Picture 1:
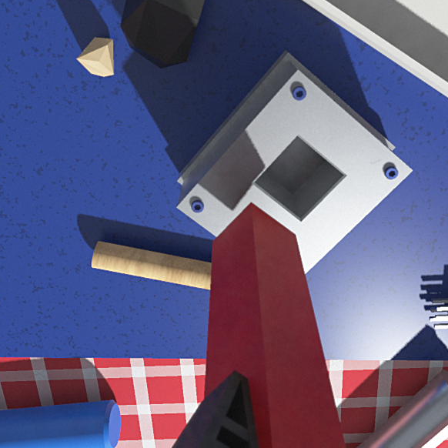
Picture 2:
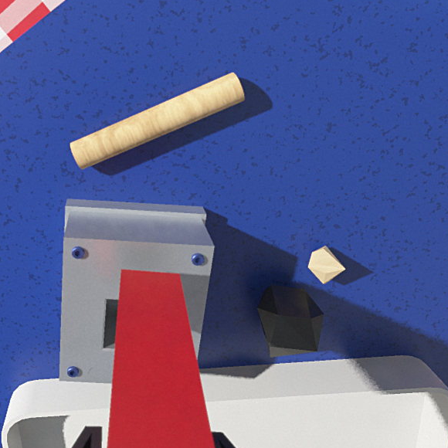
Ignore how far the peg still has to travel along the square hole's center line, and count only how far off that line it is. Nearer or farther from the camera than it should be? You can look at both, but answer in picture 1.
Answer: farther

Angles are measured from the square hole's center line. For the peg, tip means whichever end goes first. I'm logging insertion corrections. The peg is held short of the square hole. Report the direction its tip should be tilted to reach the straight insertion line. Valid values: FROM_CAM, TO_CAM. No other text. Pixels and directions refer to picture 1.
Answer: FROM_CAM

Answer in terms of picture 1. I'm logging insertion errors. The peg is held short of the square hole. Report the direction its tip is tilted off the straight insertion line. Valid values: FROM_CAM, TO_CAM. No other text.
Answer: TO_CAM

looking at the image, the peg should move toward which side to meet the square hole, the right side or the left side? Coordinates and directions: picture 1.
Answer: the right side

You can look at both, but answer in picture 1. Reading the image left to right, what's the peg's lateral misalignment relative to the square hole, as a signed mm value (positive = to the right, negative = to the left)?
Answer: -19.5 mm

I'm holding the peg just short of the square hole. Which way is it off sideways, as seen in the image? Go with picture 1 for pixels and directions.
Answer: Left.
